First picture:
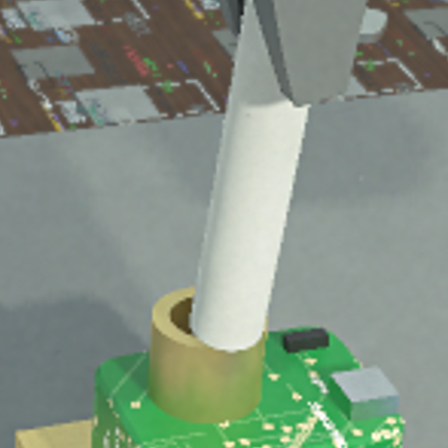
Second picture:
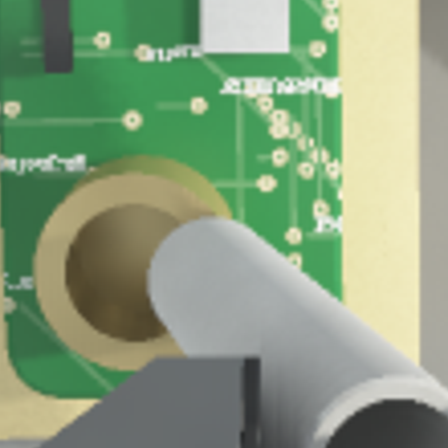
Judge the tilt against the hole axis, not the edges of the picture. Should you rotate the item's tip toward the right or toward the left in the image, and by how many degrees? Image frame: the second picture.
Toward the right, 11°
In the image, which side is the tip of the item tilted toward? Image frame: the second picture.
Left
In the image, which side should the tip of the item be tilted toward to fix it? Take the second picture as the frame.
Right
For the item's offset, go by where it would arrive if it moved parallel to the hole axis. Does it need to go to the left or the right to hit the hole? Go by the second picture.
left
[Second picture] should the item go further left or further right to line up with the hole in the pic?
further left
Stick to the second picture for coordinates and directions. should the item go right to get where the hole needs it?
no
